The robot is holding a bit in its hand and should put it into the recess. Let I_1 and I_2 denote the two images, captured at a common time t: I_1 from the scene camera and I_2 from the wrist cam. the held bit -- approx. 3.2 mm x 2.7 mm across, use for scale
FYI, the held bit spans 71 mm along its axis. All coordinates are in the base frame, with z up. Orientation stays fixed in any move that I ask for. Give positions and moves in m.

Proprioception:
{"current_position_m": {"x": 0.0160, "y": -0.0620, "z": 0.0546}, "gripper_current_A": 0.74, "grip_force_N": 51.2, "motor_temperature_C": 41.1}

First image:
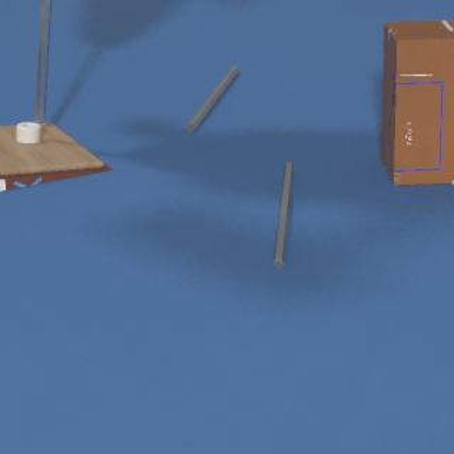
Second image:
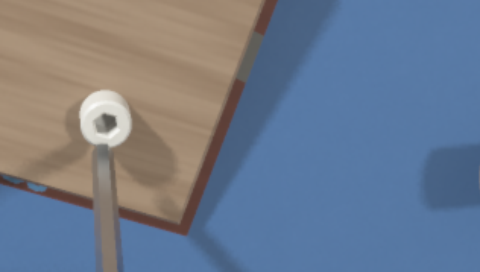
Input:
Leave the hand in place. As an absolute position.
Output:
{"x": 0.0160, "y": -0.0620, "z": 0.0546}
